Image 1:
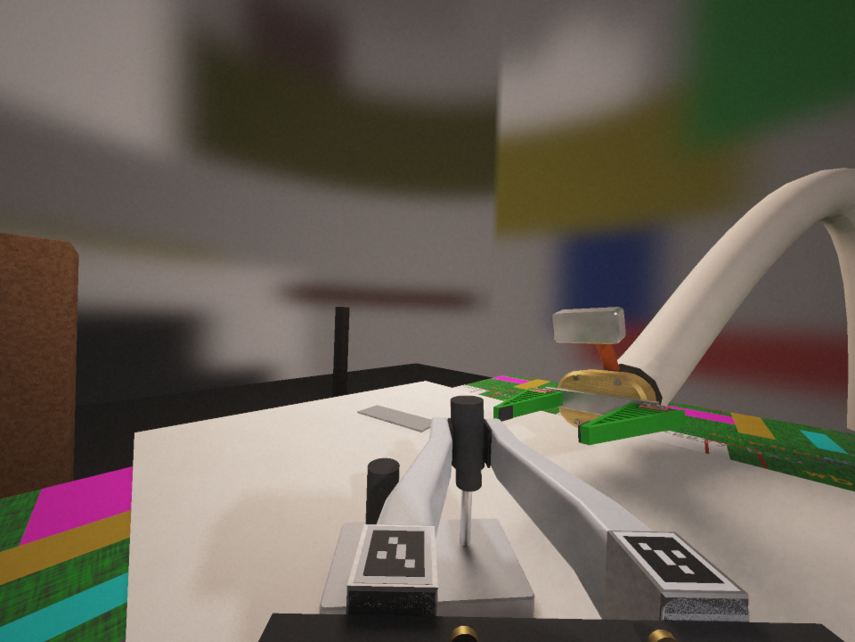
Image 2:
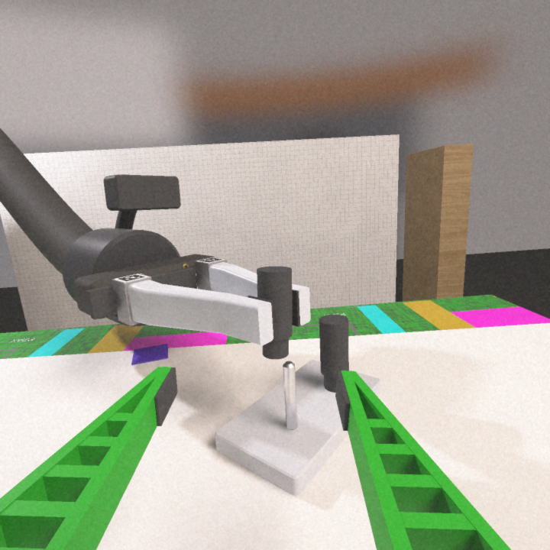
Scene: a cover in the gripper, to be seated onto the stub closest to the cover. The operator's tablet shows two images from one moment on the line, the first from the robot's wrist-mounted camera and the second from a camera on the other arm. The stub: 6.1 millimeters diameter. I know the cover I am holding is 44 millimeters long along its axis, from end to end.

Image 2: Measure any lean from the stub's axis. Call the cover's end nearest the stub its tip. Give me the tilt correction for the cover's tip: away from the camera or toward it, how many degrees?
Away from the camera, 2°

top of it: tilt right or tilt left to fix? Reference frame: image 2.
left

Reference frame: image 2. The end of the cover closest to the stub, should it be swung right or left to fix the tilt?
It should be swung right.

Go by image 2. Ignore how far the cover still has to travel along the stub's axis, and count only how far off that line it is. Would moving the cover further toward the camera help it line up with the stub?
Yes

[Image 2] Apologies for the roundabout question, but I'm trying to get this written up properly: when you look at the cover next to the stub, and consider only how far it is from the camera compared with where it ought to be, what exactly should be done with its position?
Move it closer to the camera

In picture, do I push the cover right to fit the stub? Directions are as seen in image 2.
Yes

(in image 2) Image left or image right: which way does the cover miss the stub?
Image left

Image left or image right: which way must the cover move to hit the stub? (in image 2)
Image right
